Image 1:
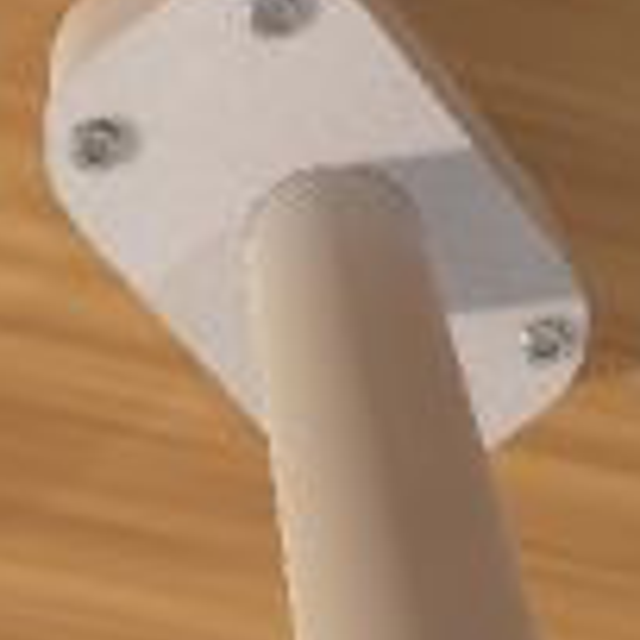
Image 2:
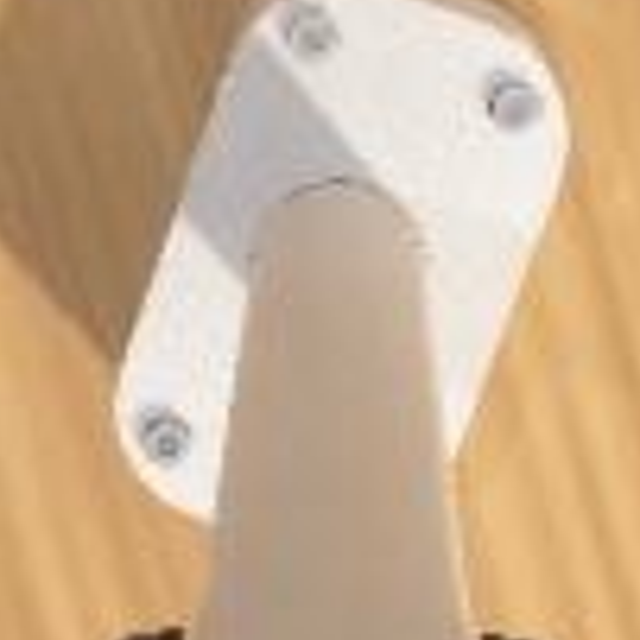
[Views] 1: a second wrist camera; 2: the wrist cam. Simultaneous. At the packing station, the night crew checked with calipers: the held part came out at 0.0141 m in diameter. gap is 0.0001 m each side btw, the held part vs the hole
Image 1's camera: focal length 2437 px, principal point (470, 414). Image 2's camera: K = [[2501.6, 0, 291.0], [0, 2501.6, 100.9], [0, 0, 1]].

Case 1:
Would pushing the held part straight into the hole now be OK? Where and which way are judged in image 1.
Yes. It's lined up and straight, so slide it straight in.
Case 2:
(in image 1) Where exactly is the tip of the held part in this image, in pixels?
(334, 249)
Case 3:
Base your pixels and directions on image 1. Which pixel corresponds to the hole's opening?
(334, 249)
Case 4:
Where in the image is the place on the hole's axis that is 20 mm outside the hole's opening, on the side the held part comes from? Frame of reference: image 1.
(358, 363)
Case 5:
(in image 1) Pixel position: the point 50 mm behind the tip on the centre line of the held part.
(405, 585)
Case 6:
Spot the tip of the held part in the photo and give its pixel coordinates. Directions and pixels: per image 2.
(338, 267)
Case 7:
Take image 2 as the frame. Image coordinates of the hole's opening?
(338, 266)
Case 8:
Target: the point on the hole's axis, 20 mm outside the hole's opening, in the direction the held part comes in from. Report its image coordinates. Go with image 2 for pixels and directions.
(337, 334)
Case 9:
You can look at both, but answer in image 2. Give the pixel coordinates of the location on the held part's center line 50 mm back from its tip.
(335, 470)
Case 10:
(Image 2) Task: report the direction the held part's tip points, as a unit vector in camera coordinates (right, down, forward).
[0.02, -0.18, 0.98]
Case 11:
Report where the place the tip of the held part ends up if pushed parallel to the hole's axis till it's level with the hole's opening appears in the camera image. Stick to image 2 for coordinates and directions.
(338, 266)
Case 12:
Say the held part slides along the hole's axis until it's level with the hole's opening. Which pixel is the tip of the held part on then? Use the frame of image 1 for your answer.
(334, 248)
